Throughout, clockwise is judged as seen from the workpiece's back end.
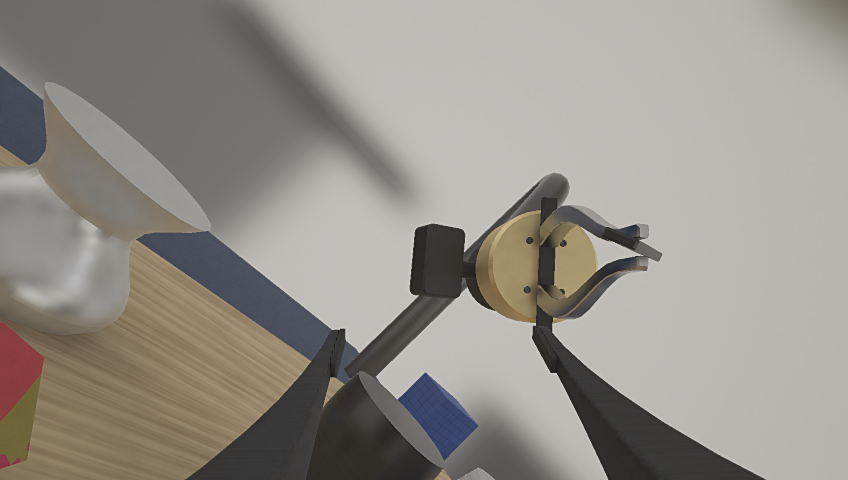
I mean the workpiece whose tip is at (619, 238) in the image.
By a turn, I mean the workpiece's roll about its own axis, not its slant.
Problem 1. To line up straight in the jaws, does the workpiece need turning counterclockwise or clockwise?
Clockwise
